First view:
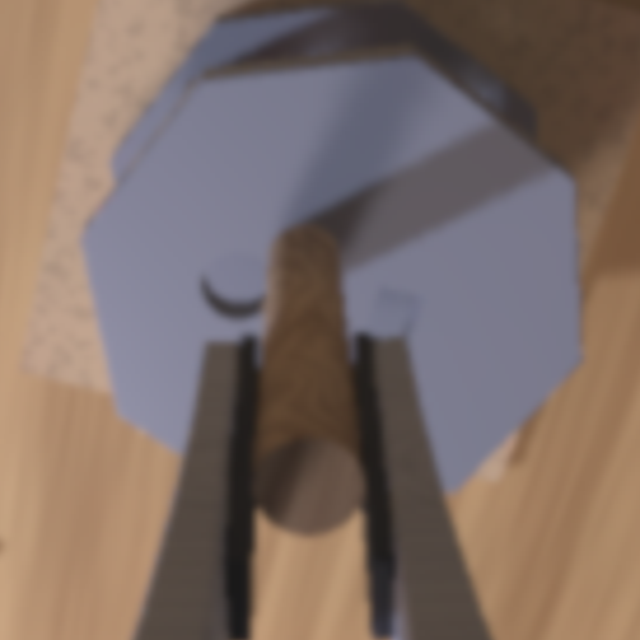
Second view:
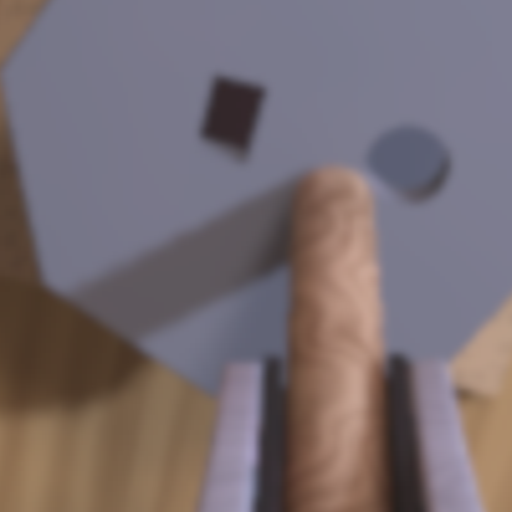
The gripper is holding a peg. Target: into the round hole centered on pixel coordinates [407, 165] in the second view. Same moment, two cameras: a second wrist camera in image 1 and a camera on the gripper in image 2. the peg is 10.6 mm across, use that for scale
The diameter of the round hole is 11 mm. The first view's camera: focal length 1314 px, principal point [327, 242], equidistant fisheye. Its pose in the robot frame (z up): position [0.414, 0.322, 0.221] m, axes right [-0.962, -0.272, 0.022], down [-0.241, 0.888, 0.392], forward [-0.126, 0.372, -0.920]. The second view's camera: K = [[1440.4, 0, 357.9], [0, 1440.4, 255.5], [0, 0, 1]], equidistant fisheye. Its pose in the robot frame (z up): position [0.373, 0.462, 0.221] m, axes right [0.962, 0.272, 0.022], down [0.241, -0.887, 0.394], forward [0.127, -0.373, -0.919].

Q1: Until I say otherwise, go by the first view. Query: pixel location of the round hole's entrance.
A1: [238, 286]
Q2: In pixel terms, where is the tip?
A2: [304, 258]
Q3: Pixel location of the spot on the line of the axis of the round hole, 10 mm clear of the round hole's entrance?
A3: [235, 316]
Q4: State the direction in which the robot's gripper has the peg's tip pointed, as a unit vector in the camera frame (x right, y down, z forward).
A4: [-0.02, -0.29, 0.96]
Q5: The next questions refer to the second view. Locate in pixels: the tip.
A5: [332, 202]
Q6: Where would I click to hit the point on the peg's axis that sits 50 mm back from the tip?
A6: [336, 430]
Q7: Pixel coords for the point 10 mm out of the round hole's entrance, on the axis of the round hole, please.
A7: [412, 193]
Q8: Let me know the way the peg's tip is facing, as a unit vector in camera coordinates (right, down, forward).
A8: [-0.02, -0.49, 0.87]
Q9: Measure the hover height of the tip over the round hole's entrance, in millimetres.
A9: 0.7 mm
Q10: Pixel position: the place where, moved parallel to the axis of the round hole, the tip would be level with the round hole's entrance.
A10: [332, 200]
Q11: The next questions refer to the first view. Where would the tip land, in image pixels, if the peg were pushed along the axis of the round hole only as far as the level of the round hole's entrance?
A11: [304, 256]
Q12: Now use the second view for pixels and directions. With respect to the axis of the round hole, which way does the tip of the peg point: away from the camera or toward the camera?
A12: toward
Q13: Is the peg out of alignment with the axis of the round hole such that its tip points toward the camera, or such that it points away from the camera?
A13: toward
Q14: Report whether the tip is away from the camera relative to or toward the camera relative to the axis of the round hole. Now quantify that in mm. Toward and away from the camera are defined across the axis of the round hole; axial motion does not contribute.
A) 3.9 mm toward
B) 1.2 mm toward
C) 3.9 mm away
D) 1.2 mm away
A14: C
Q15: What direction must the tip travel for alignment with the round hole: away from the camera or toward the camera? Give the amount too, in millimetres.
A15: toward, 3.9 mm
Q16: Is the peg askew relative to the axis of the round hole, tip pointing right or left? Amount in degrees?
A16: 0°
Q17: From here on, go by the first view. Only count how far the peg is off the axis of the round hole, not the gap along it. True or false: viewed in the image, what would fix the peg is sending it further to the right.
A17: False
